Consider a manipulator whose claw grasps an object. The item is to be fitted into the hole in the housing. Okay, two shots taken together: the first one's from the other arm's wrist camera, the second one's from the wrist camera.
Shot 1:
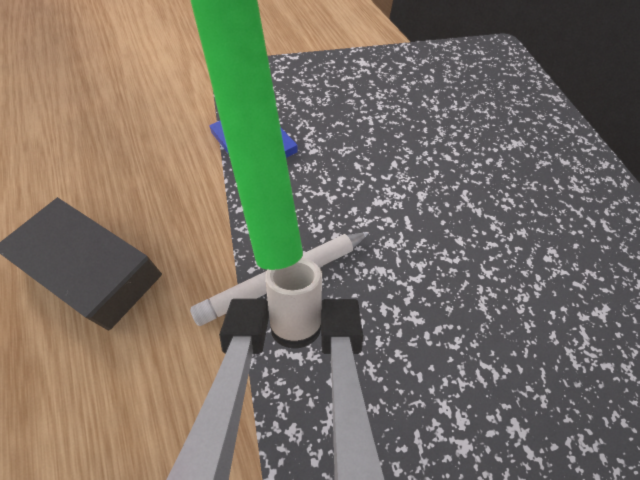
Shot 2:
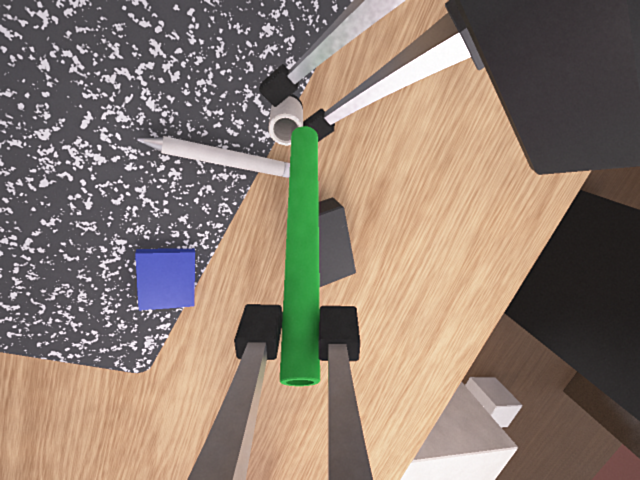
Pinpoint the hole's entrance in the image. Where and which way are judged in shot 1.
(293, 273)
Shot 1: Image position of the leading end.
(279, 256)
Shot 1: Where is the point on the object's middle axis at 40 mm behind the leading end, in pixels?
(239, 67)
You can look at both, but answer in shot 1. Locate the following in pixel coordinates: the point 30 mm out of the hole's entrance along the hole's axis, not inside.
(289, 173)
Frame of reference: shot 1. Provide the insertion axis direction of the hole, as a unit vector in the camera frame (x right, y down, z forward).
[-0.02, 0.81, 0.58]
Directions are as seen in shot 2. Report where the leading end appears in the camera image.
(304, 136)
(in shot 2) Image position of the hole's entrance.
(285, 130)
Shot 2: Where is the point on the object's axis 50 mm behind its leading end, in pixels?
(302, 238)
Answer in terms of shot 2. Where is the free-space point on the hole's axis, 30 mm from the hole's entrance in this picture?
(283, 168)
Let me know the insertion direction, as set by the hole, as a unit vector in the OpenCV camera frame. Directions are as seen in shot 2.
[-0.05, -0.70, 0.71]
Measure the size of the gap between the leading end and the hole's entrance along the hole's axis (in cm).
1.3 cm
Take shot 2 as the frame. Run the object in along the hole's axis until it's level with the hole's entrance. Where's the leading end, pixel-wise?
(304, 121)
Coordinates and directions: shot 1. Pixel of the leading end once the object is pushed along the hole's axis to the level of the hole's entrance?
(282, 297)
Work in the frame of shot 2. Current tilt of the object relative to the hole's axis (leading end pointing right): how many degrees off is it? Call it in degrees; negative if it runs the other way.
1
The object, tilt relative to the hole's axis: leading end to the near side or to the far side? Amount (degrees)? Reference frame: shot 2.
near side, 12°
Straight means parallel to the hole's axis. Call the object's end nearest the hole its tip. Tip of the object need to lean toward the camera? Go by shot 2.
No
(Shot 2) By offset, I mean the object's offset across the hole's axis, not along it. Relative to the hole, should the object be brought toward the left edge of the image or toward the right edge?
It should be brought toward the left edge.
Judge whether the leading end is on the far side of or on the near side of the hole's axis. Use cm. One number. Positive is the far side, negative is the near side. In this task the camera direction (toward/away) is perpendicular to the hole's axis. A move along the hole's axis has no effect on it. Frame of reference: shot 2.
-0.5
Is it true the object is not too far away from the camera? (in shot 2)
Yes
